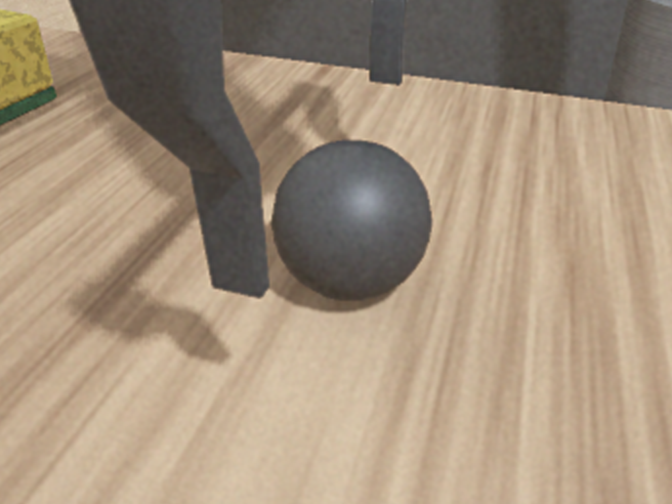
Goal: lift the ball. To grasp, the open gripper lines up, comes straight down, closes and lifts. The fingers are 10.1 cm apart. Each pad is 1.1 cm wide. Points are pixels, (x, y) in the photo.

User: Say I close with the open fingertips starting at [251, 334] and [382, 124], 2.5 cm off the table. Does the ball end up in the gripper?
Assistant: Yes.
